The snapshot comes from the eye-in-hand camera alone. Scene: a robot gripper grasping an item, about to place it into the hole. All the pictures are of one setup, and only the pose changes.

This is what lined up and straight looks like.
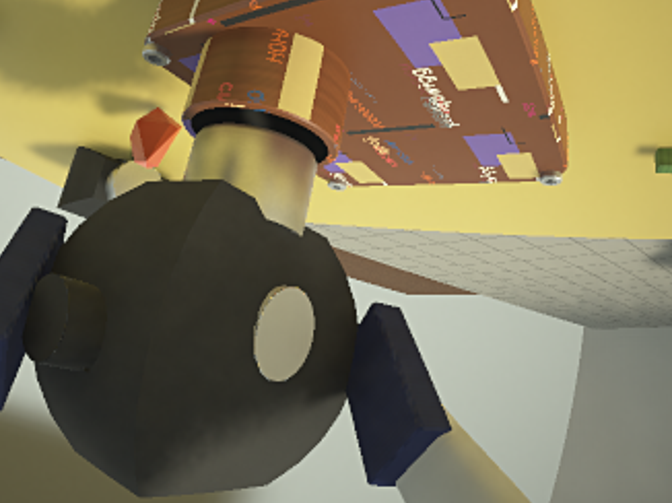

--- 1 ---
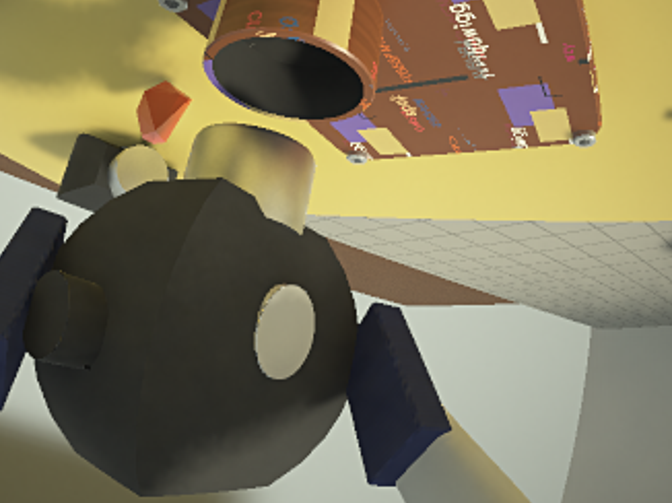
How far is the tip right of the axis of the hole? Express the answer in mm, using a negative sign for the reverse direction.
-3.1

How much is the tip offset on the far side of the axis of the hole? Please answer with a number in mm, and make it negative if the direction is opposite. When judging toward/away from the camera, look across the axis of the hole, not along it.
13.8
